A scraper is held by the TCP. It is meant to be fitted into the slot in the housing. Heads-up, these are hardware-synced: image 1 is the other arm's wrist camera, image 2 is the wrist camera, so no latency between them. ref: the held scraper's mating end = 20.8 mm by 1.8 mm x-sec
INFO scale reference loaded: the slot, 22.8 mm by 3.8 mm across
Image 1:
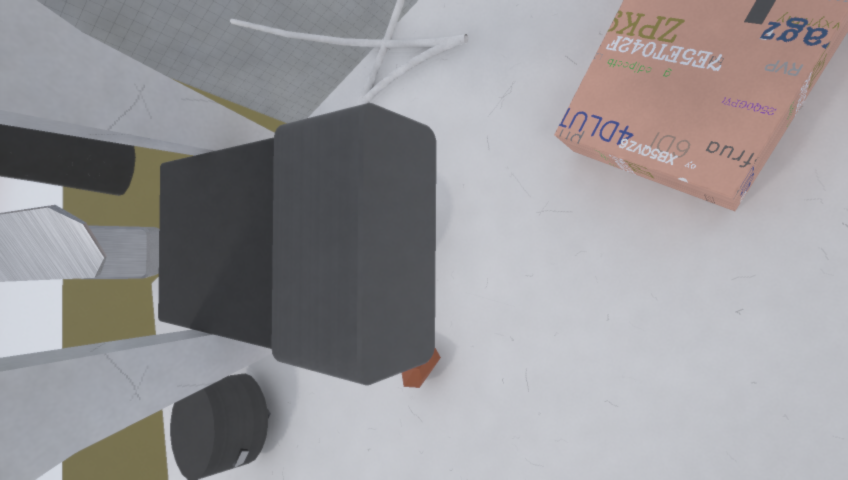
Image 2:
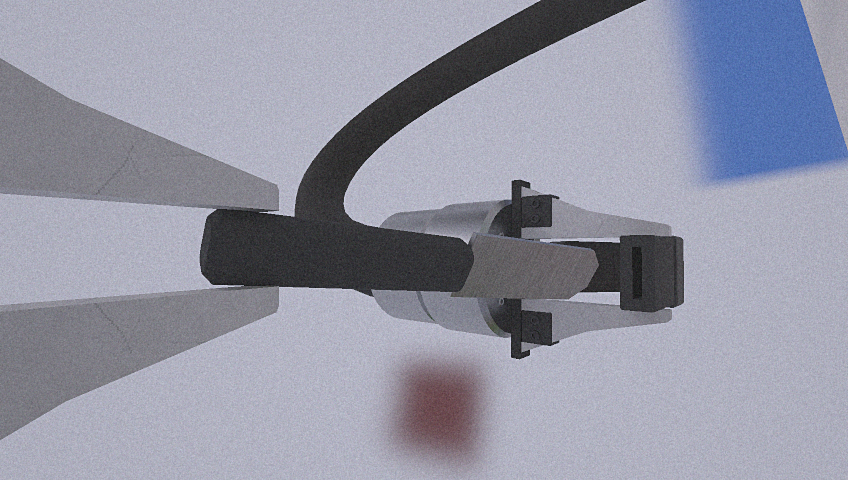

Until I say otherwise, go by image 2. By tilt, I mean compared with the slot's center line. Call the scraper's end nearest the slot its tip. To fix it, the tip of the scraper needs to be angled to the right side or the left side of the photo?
It needs to be angled to the left side.
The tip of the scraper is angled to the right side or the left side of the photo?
It is angled to the right side.
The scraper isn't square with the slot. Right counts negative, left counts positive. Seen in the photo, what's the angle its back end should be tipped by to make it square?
-13.9°
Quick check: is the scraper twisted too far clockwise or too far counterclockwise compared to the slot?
clockwise
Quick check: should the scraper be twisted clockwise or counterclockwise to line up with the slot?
counterclockwise
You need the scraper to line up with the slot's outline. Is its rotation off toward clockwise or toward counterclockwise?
It's off toward clockwise.
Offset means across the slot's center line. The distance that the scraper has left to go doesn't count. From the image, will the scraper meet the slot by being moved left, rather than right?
No
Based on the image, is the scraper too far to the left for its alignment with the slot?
Yes
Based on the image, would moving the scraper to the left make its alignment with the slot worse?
Yes
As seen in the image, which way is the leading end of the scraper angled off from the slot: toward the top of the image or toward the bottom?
bottom
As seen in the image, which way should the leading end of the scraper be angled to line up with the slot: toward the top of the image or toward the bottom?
top
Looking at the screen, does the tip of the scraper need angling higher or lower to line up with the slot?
Higher
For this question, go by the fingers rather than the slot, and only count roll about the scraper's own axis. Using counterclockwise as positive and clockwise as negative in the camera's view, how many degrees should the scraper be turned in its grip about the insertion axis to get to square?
+28.9°
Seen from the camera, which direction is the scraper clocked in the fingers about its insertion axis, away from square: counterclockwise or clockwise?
clockwise
